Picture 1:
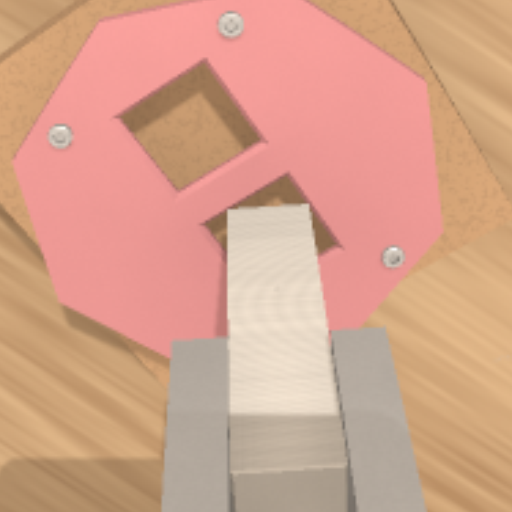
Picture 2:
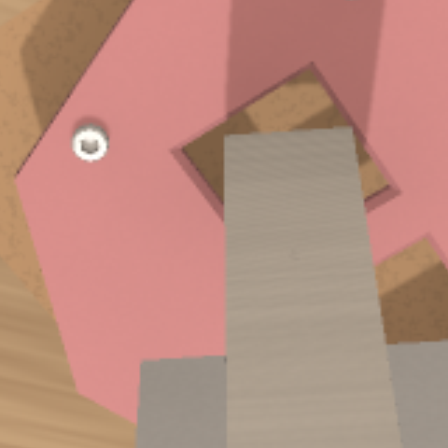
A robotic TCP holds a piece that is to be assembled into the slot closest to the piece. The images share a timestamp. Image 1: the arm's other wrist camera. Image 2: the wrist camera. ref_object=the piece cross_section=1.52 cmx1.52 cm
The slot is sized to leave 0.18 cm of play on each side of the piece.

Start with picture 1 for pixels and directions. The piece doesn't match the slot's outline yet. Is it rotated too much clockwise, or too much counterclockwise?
It's rotated too much clockwise.
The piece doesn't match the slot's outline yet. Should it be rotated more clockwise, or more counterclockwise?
It should be rotated more counterclockwise.
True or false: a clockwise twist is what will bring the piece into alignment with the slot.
False
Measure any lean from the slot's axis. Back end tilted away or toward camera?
toward
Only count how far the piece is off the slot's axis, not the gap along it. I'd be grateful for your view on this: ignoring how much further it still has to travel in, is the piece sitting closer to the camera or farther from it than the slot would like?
closer
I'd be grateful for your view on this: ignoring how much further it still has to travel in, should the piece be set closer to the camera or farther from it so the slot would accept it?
farther
